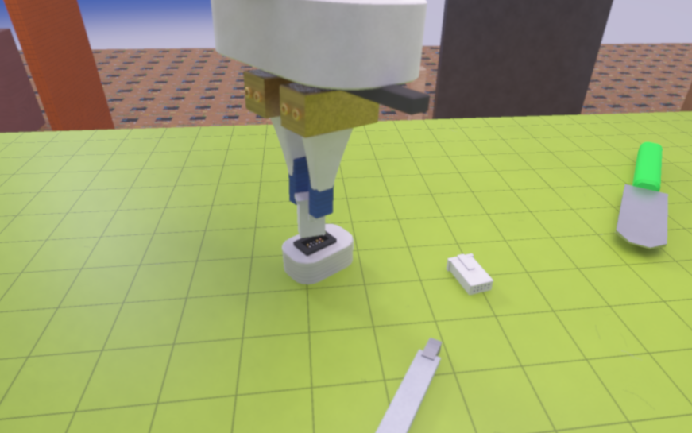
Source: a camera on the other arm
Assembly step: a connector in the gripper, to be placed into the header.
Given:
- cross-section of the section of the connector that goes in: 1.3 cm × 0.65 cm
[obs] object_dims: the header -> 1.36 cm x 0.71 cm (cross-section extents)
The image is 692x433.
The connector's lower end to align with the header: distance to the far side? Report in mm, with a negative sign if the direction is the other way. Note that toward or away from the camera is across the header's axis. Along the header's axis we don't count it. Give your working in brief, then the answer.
Lower end at [311, 232], header at [315, 240]
Gap along the axis ≈ 5.8 mm
Pushed straight in, it lands at [312, 241]
Its miss has a component of 1.3 px to the near side
Scale that way ≈ 1.12 px/mm
Offset = 1.3 / 1.12 = 1.2 mm
Final answer: +1.2

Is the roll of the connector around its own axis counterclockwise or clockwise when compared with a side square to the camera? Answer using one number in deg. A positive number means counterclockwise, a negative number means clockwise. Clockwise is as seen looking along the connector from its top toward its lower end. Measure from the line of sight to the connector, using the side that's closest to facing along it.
+11

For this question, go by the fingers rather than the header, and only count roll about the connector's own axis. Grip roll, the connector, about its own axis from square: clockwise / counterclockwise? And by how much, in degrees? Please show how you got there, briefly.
Across its lower end, its midline runs from [299, 234] to [324, 231]
Square in the fingers, that would run from [301, 237] to [321, 228]
So it's rolled about 24° clockwise
Final answer: clockwise, 24°

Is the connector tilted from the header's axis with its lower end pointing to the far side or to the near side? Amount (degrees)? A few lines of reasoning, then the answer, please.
Lower end at [311, 232]
10 mm back along its center line: [311, 216]
If it were straight, that would be at [310, 216]
The difference has a component of 0.5 px to the near side
At about 1.08 px/mm, that's 0.5 / 1.08 = 0.5 mm
Its top leans asin(0.5 / 10) = 3° that way, so its lower end points to the far side
Final answer: far side, 3°

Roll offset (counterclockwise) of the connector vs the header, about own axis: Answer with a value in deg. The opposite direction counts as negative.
-24

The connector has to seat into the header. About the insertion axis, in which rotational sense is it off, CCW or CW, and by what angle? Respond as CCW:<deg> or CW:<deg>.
CW:24

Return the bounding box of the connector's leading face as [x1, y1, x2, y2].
[297, 227, 325, 238]

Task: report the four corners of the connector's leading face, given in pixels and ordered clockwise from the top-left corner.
[297, 230], [322, 227], [325, 234], [300, 238]

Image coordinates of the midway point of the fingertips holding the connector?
[310, 207]

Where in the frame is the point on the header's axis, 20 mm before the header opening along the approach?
[313, 207]

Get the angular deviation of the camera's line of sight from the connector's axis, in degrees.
53°

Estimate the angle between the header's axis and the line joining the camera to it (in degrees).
54°

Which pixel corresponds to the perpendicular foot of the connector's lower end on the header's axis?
[314, 231]

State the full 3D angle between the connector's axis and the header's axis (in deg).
3°
